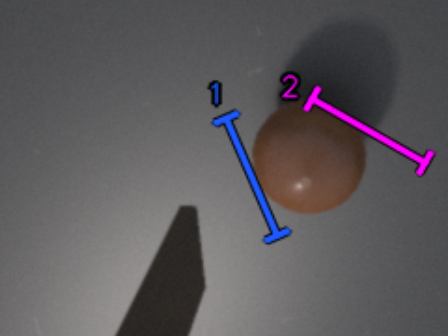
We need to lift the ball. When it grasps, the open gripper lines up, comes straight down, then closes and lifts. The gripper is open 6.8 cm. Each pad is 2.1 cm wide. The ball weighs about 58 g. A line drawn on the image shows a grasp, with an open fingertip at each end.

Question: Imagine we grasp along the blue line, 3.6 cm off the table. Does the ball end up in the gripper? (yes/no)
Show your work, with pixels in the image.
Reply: Open fingertips: (226, 118) and (277, 235)
Way in: clear.
The fingers overlap it by 1.3 cm from their tips.
They meet a corner or a slope.
That's too steep for friction to hold.
Answer: no
